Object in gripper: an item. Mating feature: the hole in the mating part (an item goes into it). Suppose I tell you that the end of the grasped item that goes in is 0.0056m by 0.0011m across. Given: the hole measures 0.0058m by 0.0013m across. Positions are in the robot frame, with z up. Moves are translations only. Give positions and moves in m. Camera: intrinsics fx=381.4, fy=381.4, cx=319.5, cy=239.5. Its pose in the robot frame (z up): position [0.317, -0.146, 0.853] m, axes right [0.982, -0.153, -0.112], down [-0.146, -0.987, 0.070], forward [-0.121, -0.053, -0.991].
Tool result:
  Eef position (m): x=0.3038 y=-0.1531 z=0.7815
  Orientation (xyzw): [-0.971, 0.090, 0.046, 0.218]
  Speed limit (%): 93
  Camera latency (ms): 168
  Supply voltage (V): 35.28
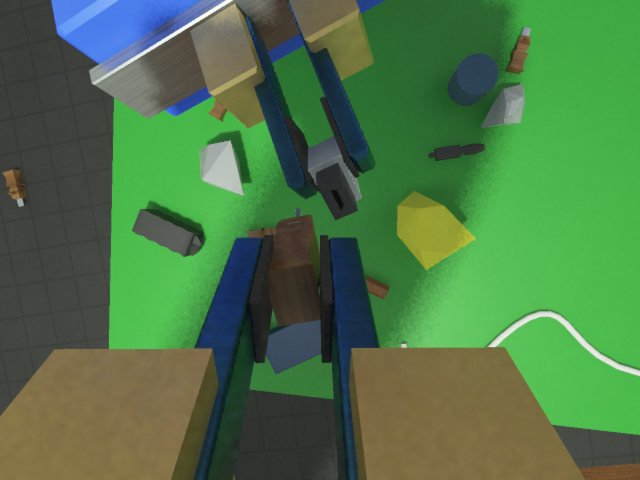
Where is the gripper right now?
x=0.3038 y=-0.1531 z=0.7815
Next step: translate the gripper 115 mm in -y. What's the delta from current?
x=0.0000 y=-0.1150 z=0.0000
